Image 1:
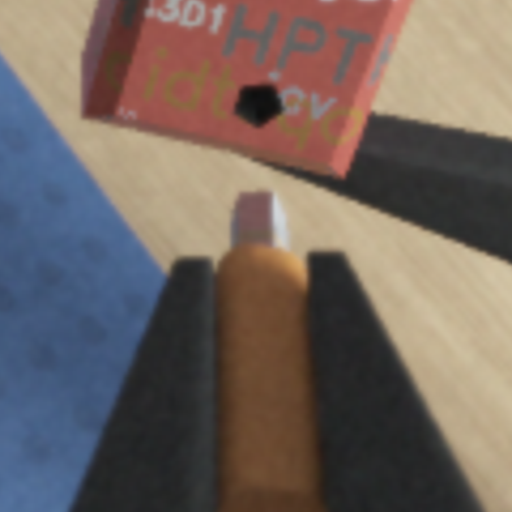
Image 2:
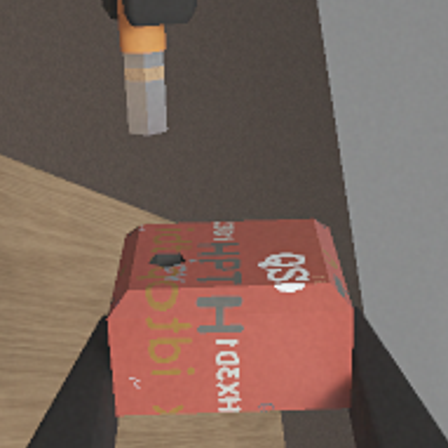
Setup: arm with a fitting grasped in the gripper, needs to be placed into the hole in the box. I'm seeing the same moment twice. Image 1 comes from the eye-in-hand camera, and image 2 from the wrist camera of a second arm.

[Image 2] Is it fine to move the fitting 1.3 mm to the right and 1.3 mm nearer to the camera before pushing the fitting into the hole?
No. Swing the fitting's tail end 4 deg nearer to the camera, pivoting on its tip. Roll it 6 deg clockwise, as seen from its tail end. Then make that move, and slide it straight in.
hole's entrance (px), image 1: x=258, y=104
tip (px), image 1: x=257, y=210
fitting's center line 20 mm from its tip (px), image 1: x=264, y=351
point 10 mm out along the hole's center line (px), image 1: x=269, y=159
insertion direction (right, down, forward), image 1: [-0.05, -0.50, 0.86]
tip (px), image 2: x=148, y=131
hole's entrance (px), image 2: x=167, y=259
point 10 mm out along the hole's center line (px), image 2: x=162, y=185
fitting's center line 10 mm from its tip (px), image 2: x=142, y=46
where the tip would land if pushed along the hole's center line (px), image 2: x=156, y=256
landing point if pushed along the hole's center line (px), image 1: x=240, y=114
